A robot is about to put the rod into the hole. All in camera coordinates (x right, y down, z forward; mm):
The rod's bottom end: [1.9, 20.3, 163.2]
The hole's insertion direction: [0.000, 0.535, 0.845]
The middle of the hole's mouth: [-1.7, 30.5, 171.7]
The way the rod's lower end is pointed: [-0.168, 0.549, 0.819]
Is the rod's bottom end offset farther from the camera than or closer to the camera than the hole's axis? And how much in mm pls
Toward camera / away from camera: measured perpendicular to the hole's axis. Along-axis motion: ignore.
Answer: 4.1 mm farther
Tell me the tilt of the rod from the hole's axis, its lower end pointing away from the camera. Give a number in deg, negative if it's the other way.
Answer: -1
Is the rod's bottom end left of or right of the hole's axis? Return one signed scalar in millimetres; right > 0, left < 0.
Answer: 3.5
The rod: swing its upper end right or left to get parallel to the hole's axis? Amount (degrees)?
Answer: 10 degrees left
